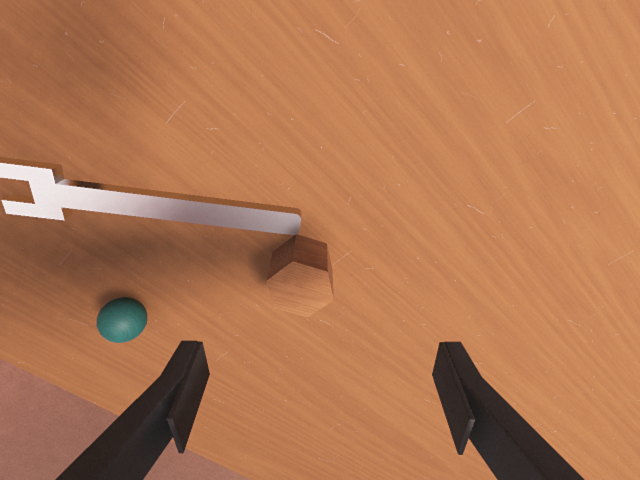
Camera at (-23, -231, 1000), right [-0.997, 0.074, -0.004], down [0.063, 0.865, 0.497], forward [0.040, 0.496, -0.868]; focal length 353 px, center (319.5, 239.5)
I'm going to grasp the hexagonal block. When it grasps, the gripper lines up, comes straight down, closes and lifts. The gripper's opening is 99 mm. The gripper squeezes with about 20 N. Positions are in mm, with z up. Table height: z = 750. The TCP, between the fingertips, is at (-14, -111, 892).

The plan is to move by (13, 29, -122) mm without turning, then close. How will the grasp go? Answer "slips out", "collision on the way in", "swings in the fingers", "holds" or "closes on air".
holds

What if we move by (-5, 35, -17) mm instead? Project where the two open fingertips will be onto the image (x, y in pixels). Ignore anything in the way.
(240, 378) and (429, 378)

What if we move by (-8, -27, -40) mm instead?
(232, 254) and (433, 254)
